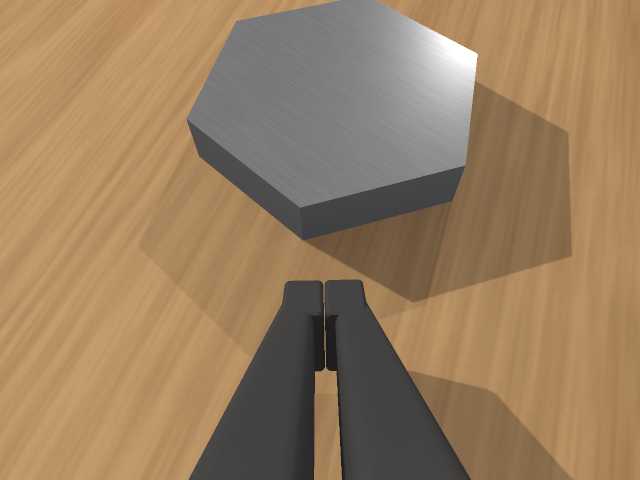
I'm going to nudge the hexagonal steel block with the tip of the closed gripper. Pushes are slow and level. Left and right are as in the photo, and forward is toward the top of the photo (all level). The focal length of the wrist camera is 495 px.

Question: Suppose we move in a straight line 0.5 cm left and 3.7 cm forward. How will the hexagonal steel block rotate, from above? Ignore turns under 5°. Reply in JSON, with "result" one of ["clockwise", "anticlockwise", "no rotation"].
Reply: {"result": "clockwise"}

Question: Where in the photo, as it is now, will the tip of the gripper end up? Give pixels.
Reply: [304, 174]

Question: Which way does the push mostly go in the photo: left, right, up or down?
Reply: up

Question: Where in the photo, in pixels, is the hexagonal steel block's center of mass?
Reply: [337, 105]
